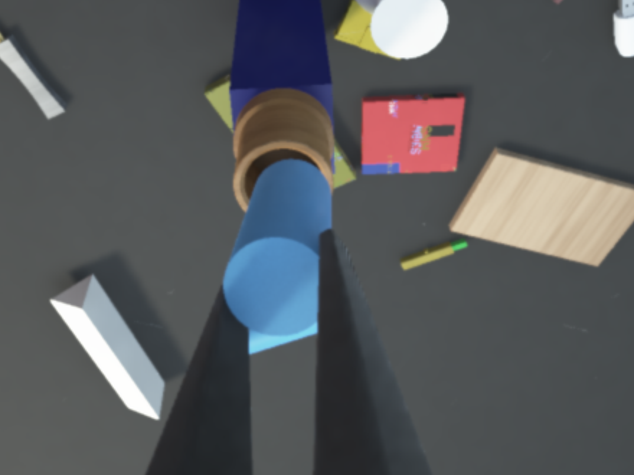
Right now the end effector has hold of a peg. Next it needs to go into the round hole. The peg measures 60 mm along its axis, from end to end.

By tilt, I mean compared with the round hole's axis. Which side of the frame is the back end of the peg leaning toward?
Left
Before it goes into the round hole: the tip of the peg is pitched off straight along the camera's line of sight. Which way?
Away from the lens
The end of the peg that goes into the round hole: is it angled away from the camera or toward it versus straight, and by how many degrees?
Away from the camera, 12.1°
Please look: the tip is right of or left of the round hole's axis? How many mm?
2.7 mm right
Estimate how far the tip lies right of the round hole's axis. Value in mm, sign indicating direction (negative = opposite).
+2.7
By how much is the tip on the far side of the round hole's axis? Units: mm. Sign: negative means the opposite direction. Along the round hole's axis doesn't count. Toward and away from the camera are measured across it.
-3.7
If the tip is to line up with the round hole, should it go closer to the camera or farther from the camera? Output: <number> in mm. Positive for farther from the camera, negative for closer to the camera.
+3.7
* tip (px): (292, 196)
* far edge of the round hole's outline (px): (284, 219)
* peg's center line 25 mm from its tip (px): (287, 227)
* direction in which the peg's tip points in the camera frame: [0.07, -0.24, 0.97]
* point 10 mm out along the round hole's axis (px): (283, 202)
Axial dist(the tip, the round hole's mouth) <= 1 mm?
no
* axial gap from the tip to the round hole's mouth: 12.9 mm
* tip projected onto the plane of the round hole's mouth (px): (291, 175)
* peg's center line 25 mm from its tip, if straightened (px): (293, 244)
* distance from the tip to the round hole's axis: 4.6 mm
